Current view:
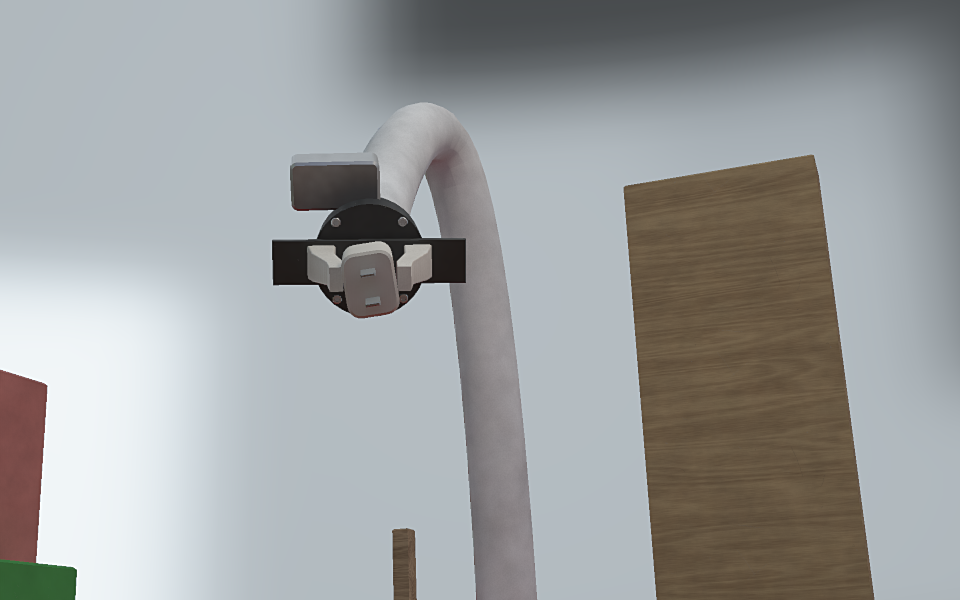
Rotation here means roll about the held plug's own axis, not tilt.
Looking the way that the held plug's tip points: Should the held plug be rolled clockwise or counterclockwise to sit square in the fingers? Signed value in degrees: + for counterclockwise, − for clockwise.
9
